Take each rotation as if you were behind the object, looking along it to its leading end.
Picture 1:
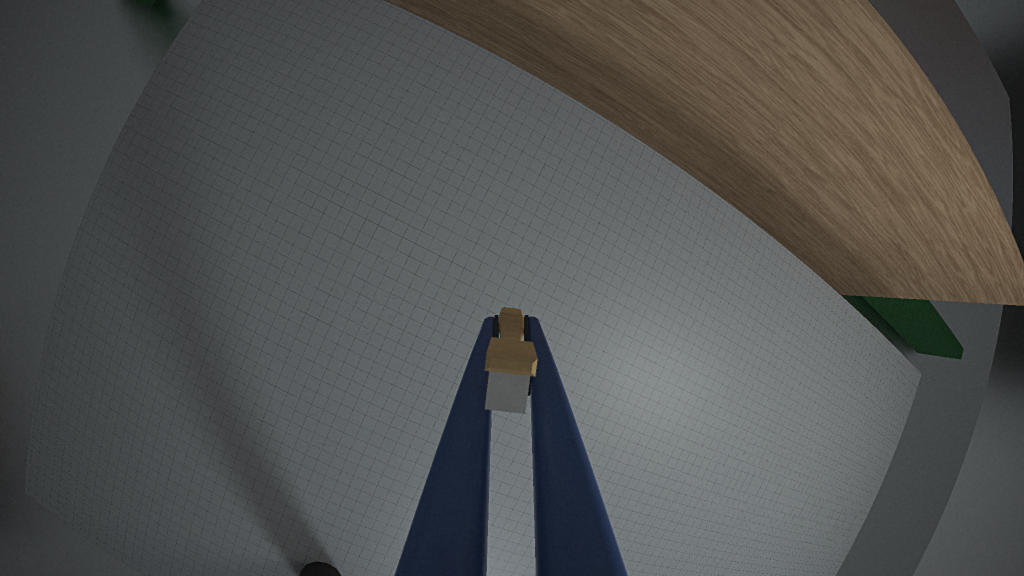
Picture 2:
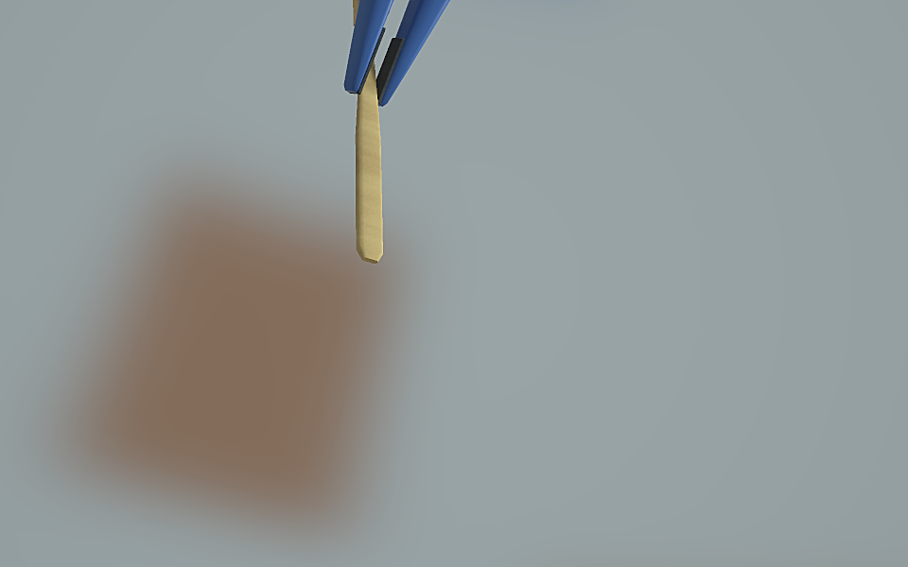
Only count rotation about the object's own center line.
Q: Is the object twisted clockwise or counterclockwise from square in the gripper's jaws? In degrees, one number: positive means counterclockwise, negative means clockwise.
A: -7
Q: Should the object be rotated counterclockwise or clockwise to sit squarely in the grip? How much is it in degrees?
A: Counterclockwise, 7°
